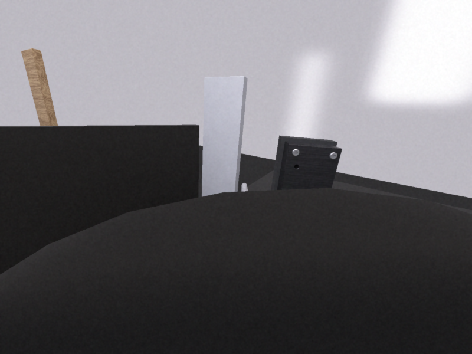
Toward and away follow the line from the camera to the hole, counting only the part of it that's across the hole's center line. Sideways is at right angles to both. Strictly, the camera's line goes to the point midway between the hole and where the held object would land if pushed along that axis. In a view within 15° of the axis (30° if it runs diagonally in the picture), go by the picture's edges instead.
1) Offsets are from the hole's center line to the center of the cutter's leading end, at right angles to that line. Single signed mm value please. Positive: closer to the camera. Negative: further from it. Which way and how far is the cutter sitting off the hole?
17.6
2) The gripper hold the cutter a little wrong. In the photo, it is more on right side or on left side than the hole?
Left side
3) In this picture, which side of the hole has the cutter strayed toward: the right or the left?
It has strayed toward the left.
